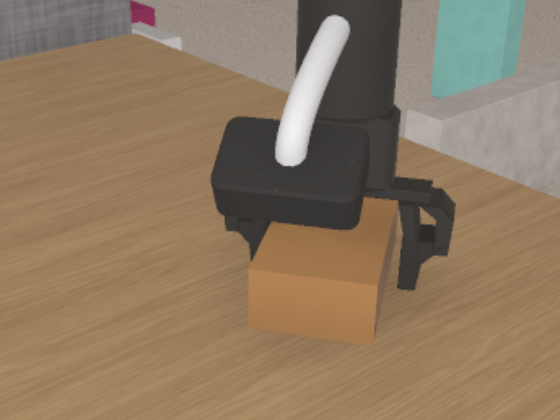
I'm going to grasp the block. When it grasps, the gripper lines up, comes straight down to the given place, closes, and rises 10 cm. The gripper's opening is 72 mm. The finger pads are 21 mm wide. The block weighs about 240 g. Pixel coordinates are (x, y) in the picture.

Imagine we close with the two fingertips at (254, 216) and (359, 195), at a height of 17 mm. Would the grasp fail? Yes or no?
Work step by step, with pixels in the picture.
Way in: clear.
The fingers overlap it by 18 mm from their tips.
They only catch its edge, so the first finger pushes it aside.
Answer: Yes
